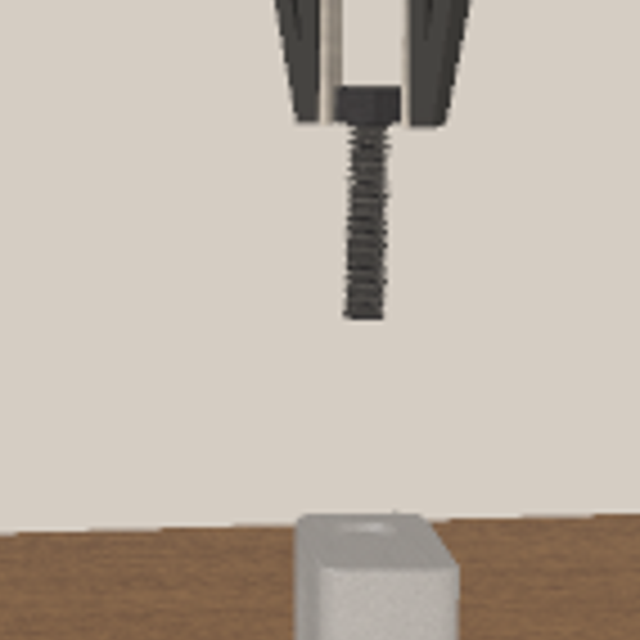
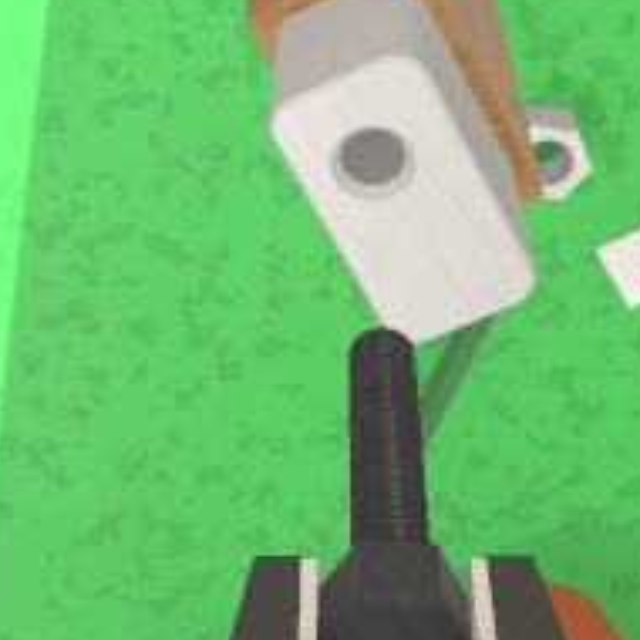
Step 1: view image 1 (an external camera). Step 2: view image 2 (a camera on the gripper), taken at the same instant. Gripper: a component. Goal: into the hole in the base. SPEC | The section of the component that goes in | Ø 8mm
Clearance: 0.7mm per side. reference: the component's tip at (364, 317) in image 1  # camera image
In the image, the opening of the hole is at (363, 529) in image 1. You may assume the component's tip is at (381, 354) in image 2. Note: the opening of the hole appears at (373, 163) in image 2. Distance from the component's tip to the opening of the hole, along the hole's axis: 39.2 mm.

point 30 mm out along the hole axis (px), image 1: (365, 367)
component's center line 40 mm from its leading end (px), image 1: (370, 95)
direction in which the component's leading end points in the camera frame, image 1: [-0.01, 0.99, 0.12]
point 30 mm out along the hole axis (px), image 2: (379, 298)
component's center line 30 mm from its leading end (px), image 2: (390, 554)
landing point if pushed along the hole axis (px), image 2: (373, 168)
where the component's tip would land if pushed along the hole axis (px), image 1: (361, 530)
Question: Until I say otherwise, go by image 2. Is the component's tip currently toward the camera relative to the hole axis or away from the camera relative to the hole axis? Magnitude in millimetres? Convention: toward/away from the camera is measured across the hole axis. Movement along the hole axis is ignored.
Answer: away, 0.8 mm
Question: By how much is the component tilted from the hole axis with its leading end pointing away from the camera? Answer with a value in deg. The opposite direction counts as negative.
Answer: 3
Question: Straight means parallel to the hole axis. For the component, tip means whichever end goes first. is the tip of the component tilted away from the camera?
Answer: yes
